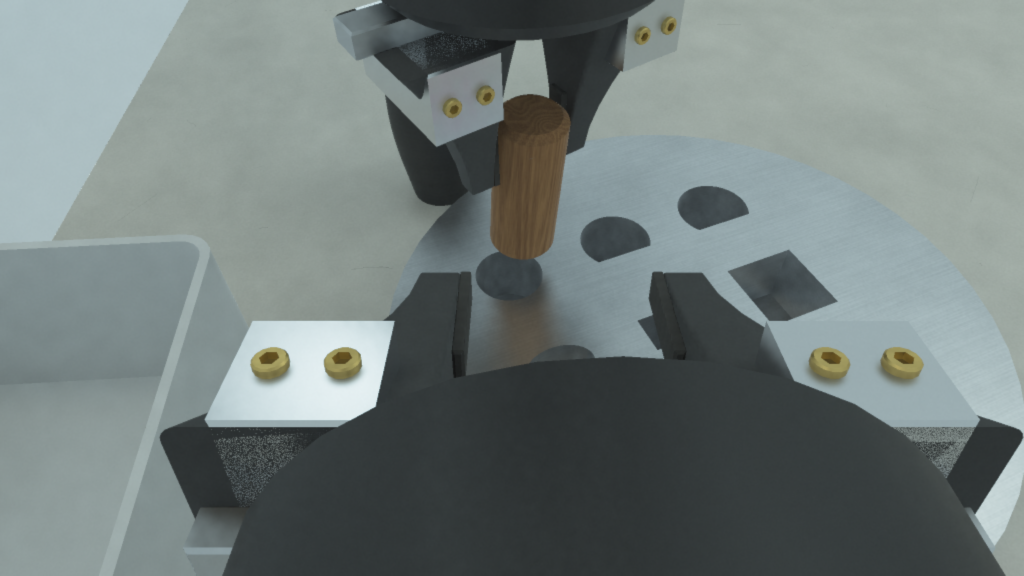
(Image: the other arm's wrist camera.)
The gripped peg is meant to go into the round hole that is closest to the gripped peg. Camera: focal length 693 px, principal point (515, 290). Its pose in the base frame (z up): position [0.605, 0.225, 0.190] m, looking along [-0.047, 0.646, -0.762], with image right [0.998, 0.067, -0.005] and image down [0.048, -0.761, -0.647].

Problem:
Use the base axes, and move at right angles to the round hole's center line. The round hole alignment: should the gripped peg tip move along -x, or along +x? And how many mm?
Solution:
4 mm -x
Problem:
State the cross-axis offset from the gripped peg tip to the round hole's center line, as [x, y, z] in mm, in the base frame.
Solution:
[-3.6, -5.5, 0.0]
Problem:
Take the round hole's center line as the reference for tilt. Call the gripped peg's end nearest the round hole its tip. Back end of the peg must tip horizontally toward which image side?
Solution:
Left
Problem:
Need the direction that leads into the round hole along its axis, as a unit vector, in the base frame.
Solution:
[0.00, 0.00, -1.00]
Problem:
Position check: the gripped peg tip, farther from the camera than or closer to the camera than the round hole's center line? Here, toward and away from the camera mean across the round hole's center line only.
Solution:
Farther
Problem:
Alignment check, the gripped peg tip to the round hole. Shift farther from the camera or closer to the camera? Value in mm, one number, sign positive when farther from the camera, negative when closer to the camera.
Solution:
-5
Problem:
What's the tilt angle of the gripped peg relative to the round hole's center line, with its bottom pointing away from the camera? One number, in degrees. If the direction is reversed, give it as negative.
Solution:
+4
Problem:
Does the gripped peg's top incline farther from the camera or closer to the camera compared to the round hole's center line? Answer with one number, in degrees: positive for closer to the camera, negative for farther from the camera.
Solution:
+4
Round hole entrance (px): (509, 274)
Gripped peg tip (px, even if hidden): (521, 238)
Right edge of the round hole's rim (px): (542, 274)
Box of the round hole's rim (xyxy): [475, 250, 542, 300]
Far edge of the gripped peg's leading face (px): (521, 219)
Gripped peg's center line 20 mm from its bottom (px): (525, 193)
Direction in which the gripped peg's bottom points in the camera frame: [-0.05, 0.59, 0.81]
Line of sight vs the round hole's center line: 42 deg
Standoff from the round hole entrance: 11 mm
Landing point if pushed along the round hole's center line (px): (521, 262)
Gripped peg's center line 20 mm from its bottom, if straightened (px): (521, 189)
